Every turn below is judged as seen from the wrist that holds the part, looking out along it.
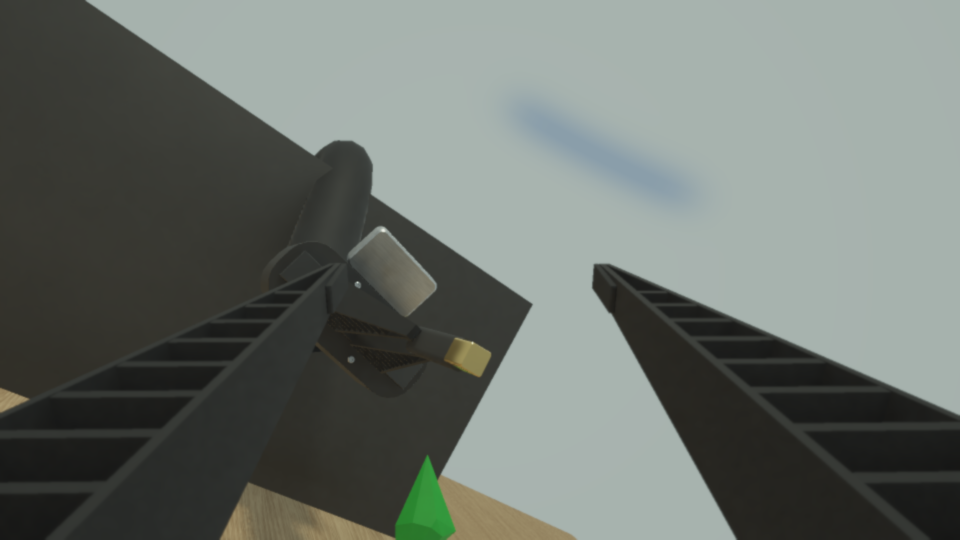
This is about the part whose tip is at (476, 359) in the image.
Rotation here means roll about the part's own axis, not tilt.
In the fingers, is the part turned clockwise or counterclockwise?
Clockwise
